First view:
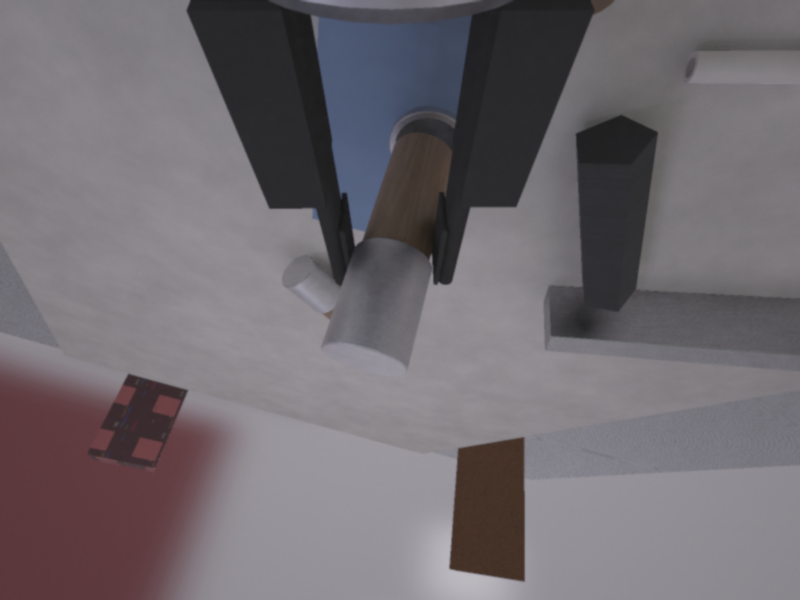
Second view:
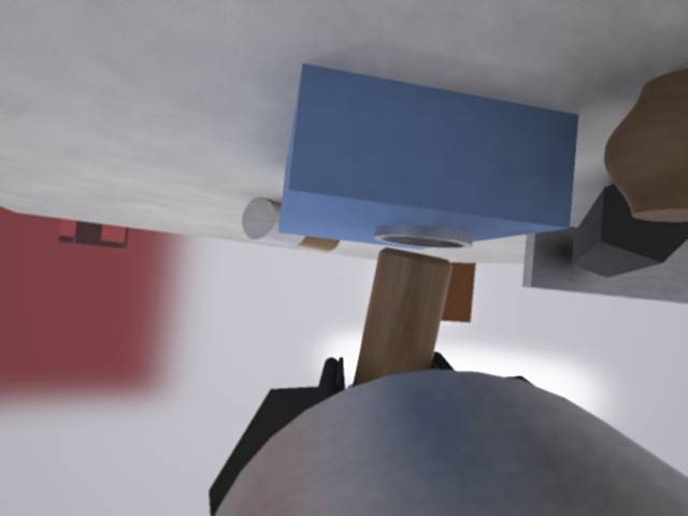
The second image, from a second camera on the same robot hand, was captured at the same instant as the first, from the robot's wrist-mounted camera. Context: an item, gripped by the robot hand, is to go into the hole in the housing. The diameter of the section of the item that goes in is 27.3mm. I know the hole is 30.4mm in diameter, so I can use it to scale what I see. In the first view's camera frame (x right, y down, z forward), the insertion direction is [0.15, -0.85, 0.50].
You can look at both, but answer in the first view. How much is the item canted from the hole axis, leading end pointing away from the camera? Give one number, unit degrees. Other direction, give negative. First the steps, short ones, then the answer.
If it were straight, the item would be seen about 40° from end-on
It's seen about 47° from end-on
Its rear end leans 47 - 40 = 7° away from the camera, so its leading end points toward the camera
Final answer: -7
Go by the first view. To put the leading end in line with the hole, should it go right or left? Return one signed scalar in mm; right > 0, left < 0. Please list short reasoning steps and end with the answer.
Leading end at (424, 154), hole at (428, 148)
Gap along the axis ≈ 4.1 mm
Pushed straight in, it lands at (425, 148)
Its miss has a component of 3.7 px left
Scale that way ≈ 2.25 px/mm
Offset = 3.7 / 2.25 = 1.6 mm
Final answer: 1.6
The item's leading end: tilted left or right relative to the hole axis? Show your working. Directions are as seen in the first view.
Leading end at (424, 154)
50 mm back along its center line: (396, 249)
If it were straight, that would be at (408, 243)
The difference has a component of 11.0 px left
At about 2.6 px/mm, that's 11.0 / 2.6 = 4.2 mm
Its rear end leans asin(4.2 / 50) = 5° that way, so its leading end points right
Final answer: right
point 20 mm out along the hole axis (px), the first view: (423, 180)
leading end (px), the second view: (416, 253)
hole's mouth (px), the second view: (421, 242)
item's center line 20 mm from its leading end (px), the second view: (405, 305)
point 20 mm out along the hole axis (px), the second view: (416, 296)
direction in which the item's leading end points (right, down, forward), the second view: [0.19, -0.98, -0.06]
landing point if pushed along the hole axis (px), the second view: (417, 242)
